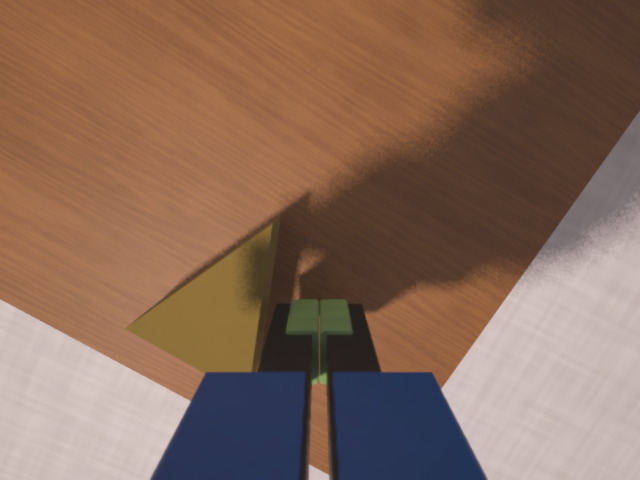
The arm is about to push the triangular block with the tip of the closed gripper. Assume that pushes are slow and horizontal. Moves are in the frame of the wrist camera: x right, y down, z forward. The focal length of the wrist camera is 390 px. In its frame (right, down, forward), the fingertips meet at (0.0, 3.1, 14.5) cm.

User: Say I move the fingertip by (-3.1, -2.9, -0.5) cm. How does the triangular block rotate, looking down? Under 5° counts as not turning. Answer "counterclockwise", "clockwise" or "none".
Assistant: counterclockwise
